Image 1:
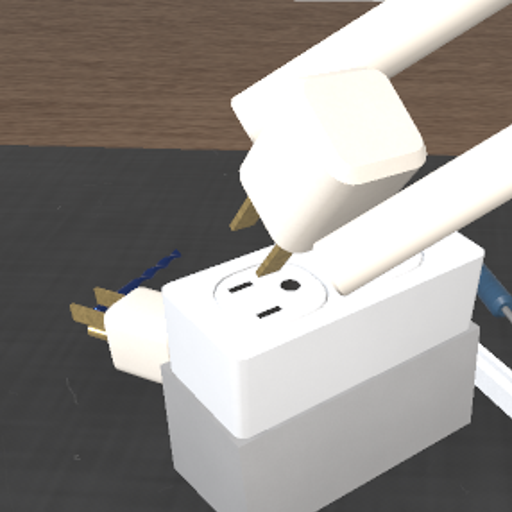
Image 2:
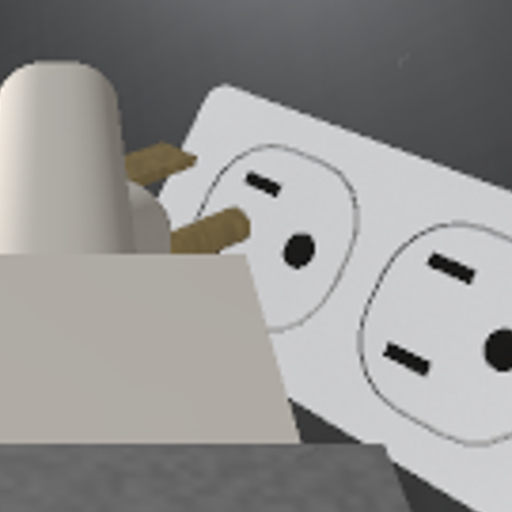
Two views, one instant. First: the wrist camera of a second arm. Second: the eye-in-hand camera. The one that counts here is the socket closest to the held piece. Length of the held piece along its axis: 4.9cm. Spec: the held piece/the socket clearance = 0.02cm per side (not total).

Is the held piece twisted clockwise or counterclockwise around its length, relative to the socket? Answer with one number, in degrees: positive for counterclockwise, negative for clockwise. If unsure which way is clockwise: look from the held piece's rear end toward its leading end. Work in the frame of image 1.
0.4
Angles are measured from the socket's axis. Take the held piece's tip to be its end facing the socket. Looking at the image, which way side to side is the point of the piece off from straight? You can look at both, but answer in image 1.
Left
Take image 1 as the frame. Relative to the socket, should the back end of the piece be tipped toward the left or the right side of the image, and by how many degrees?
Toward the left side, 21.7 degrees
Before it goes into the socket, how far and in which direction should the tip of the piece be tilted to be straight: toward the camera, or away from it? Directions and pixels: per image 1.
25.6° toward the camera
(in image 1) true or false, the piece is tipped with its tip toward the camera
false
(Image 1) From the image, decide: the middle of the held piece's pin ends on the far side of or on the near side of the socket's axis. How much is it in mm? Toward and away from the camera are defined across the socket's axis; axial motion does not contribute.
near side, 0.1 mm
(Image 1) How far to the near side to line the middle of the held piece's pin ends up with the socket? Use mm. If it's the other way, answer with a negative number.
-0.1
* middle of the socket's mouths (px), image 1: [271, 292]
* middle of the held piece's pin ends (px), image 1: [271, 243]
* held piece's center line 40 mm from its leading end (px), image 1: [344, 143]
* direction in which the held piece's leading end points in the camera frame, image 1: [-0.46, 0.31, 0.83]
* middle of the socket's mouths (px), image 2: [268, 235]
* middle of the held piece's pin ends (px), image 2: [206, 208]
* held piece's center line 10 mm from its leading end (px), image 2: [153, 229]
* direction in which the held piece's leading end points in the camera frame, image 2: [0.76, -0.26, 0.60]
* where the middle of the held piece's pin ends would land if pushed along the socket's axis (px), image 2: [268, 236]
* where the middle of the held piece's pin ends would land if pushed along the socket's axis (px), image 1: [272, 293]
